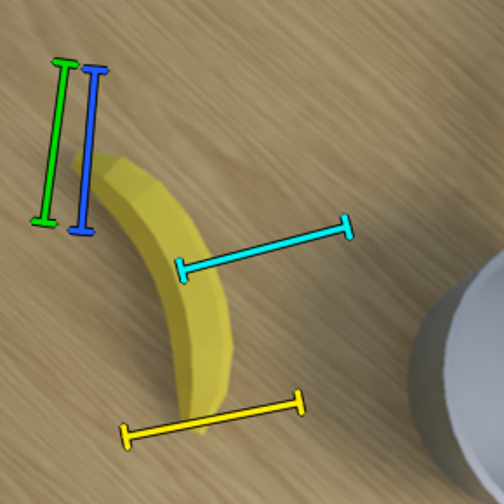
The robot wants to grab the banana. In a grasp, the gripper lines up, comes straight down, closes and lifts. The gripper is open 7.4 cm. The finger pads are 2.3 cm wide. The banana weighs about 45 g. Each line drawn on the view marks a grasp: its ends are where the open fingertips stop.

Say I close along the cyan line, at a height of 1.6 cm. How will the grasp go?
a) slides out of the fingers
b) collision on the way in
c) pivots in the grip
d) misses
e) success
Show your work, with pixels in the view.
Open fingertips: [181, 270] and [347, 226]
Way in: a finger hits the banana at [181, 265].
Answer: b
